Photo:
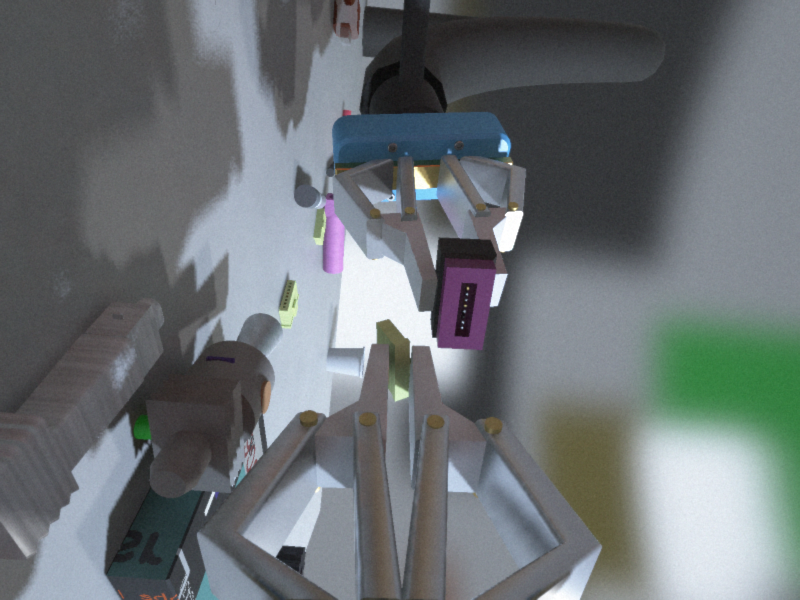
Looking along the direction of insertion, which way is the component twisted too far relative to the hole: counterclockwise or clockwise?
counterclockwise
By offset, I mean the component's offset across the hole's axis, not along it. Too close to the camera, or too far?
Too far.
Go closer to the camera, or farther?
Closer.
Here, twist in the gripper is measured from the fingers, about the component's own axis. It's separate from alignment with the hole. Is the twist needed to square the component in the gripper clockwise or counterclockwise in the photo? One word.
clockwise
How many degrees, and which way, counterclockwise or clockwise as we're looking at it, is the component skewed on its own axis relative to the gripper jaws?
3 degrees counterclockwise
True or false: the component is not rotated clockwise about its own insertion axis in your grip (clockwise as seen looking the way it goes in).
True
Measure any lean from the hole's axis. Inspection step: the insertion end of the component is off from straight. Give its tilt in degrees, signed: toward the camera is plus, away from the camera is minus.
4°
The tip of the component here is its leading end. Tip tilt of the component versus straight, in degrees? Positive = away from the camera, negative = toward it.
-4°
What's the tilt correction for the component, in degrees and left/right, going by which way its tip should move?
26° right
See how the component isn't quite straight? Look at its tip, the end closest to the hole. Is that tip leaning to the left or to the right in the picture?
Left
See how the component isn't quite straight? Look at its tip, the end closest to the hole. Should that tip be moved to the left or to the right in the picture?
Right
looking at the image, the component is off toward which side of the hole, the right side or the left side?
the left side
